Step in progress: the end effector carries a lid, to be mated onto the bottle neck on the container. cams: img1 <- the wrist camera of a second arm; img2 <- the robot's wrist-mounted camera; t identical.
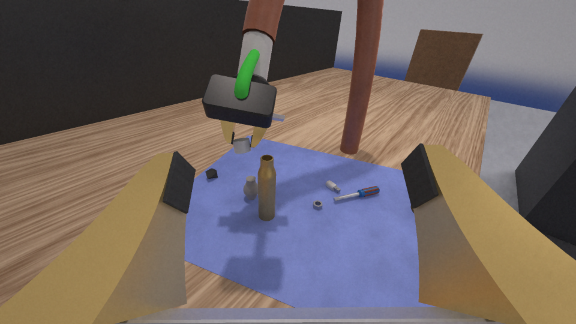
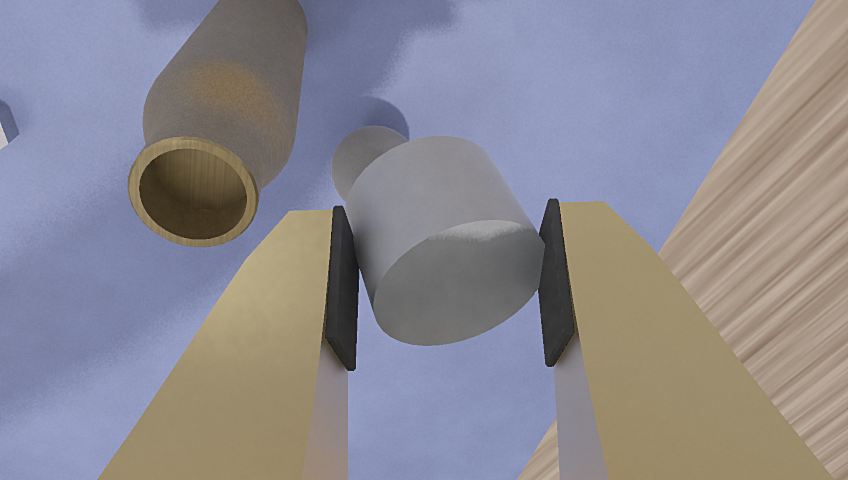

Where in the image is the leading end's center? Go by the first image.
[242, 151]
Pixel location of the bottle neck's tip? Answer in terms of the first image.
[267, 157]
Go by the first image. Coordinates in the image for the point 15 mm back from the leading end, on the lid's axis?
[241, 141]
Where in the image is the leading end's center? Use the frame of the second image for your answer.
[423, 201]
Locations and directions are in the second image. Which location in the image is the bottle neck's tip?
[193, 196]
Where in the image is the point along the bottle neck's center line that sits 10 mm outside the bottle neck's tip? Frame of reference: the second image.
[180, 229]
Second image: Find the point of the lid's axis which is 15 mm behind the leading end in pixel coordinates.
[457, 276]
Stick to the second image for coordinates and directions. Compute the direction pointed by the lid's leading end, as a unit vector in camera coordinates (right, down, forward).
[-0.29, -0.69, 0.66]
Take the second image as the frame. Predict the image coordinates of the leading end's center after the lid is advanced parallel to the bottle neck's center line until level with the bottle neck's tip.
[415, 173]
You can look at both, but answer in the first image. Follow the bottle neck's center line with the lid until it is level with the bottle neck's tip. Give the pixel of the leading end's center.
[243, 157]
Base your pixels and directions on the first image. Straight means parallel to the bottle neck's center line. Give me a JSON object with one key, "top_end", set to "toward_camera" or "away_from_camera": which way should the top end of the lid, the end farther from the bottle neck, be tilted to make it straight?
{"top_end": "toward_camera"}
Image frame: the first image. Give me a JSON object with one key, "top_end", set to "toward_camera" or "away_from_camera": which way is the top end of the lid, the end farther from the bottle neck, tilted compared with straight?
{"top_end": "away_from_camera"}
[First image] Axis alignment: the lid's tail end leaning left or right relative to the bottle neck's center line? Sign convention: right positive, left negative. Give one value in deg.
-7
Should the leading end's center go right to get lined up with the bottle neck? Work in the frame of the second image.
No
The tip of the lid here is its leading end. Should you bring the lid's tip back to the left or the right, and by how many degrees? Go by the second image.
The right, 12°
